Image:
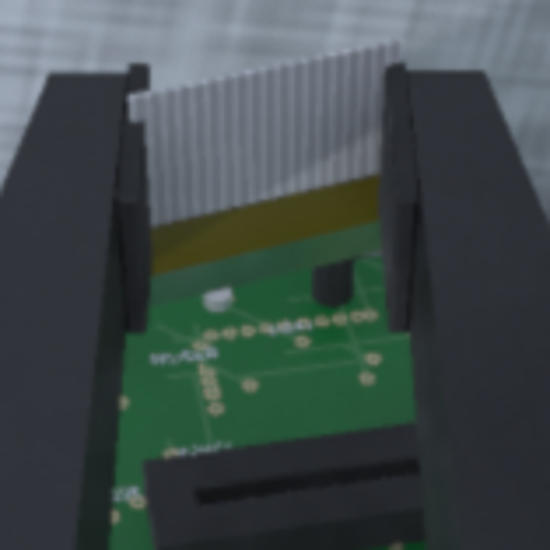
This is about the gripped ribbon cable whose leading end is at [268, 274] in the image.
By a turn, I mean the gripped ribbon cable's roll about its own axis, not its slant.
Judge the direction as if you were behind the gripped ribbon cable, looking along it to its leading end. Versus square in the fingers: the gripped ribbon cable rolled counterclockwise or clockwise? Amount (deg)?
Counterclockwise, 19 degrees
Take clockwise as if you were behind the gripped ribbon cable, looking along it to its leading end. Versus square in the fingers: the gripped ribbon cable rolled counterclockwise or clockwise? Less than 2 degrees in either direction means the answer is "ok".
Counterclockwise
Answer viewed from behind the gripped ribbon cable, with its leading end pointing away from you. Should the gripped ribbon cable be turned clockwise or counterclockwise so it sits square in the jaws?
Clockwise
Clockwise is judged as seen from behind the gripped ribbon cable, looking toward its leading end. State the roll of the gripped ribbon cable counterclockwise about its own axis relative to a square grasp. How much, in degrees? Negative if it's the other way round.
19
